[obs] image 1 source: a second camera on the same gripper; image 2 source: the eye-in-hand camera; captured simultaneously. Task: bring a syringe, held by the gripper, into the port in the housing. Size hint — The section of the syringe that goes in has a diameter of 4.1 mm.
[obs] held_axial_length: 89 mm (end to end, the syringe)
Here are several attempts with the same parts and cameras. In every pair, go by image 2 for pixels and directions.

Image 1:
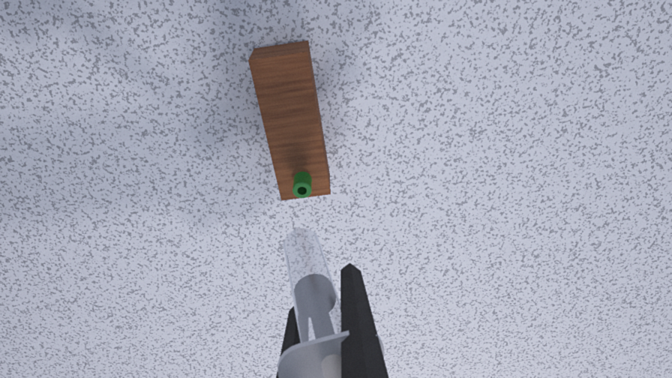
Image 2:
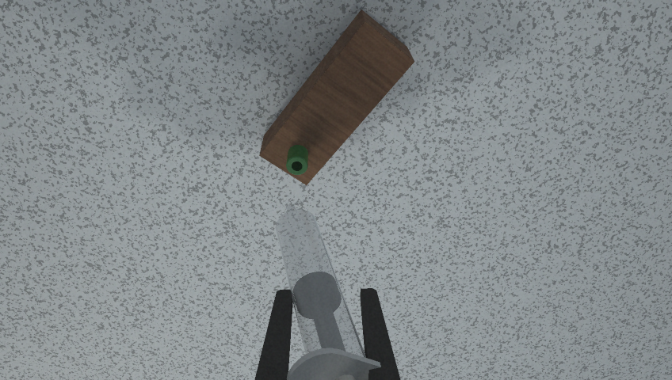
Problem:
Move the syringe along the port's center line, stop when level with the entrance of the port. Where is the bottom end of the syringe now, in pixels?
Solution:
(294, 166)
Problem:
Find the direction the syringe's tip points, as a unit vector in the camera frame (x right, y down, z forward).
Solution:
[-0.25, -0.53, 0.81]
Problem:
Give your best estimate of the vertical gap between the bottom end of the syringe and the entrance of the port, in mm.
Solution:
30.1 mm

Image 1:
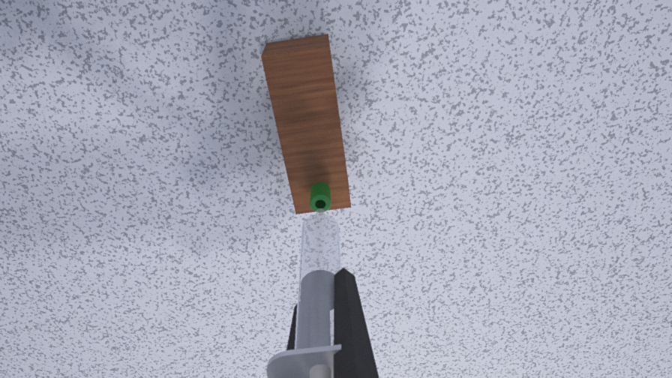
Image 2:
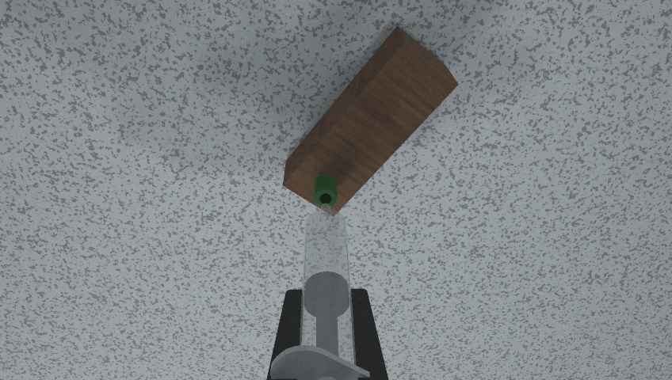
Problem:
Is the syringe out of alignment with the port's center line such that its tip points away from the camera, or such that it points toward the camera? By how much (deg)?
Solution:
0°
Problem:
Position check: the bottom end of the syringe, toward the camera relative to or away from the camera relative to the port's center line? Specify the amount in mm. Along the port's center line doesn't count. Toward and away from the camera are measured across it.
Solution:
0.0 mm
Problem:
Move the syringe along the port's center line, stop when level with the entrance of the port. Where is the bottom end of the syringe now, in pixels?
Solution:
(325, 198)
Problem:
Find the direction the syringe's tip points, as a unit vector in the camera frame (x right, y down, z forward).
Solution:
[-0.02, -0.53, 0.85]
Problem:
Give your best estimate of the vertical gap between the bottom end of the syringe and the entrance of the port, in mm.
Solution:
5.4 mm

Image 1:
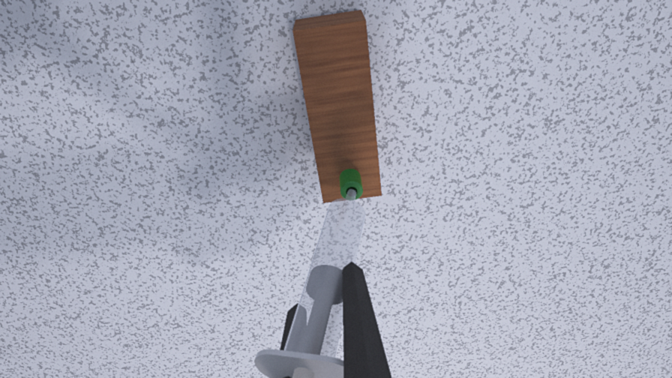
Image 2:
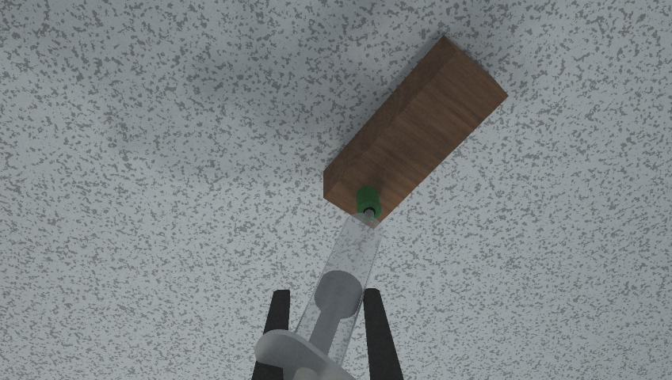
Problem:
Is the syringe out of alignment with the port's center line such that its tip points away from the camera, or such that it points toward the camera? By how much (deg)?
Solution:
Away, 5°
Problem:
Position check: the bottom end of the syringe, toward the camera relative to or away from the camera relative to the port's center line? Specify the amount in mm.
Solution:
Away, 0.1 mm
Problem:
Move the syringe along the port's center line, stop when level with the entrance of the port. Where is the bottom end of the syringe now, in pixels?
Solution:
(369, 212)
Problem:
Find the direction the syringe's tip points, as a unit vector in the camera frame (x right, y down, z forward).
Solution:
[0.26, -0.47, 0.84]
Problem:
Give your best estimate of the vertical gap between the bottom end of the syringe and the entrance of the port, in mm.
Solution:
0.6 mm

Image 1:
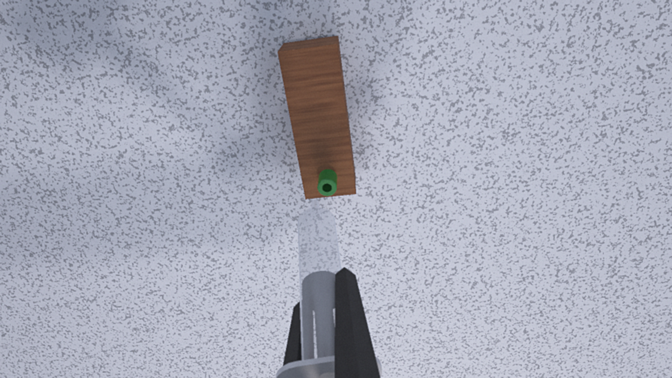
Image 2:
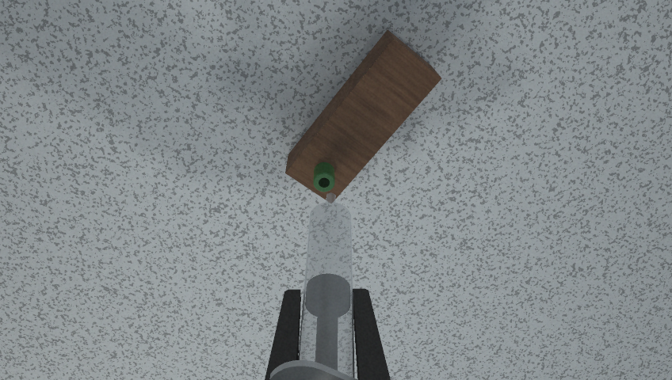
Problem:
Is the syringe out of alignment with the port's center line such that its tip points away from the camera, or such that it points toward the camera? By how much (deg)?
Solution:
Toward, 11°
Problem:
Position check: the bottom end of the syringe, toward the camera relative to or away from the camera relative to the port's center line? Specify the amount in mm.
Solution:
Toward, 7.7 mm
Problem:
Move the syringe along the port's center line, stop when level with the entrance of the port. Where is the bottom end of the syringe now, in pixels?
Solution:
(330, 165)
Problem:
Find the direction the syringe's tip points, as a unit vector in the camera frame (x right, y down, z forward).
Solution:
[0.01, -0.62, 0.78]
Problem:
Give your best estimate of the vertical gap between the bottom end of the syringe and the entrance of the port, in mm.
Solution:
25.8 mm

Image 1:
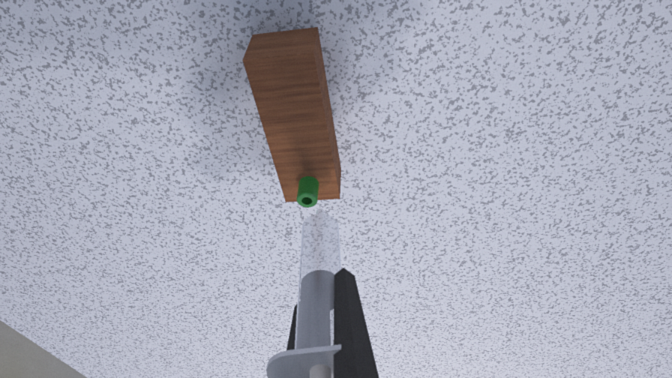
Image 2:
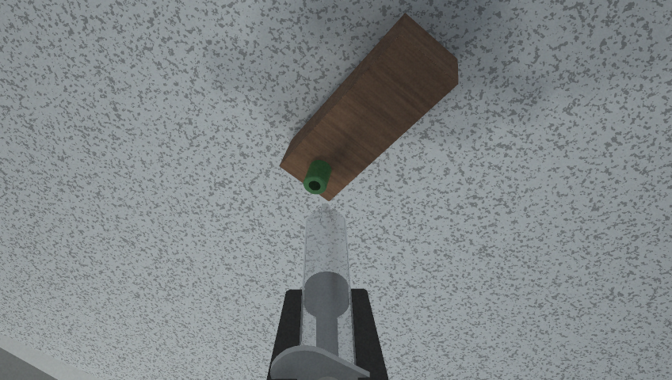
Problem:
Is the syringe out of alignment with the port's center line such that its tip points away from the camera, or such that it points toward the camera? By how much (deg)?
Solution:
Away, 9°
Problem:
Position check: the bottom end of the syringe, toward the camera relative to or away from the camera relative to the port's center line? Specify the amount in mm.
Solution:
Away, 1.5 mm
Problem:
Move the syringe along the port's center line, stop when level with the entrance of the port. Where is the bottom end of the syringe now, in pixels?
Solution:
(329, 193)
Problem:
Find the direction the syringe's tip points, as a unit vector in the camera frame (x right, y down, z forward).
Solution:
[-0.02, -0.53, 0.85]
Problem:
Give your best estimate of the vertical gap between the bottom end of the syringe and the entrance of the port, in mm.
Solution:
7.7 mm
